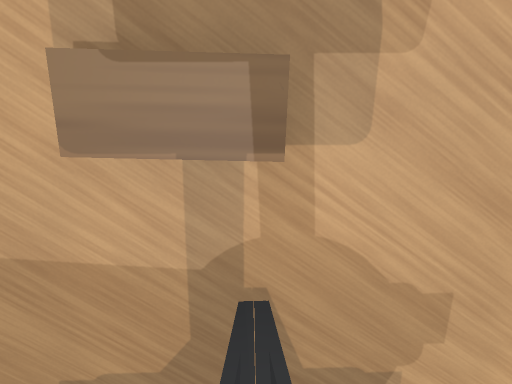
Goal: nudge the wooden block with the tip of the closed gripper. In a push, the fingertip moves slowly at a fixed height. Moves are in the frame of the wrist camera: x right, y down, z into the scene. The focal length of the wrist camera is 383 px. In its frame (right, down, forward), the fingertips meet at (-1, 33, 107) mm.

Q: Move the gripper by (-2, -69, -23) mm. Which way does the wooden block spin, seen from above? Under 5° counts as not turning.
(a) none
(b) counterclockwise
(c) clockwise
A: b

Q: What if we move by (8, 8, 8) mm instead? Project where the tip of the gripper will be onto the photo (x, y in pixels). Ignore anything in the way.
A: (280, 328)
